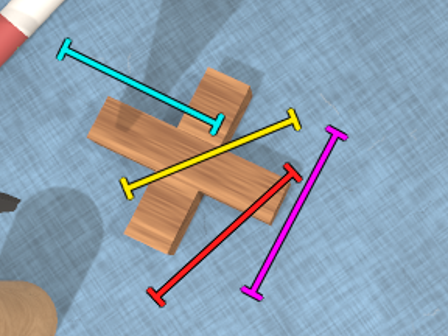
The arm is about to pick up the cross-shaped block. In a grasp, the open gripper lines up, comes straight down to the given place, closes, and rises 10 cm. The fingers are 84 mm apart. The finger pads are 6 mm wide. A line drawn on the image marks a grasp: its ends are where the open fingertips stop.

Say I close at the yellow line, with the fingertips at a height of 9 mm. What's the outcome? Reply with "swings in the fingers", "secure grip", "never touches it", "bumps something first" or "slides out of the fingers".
secure grip
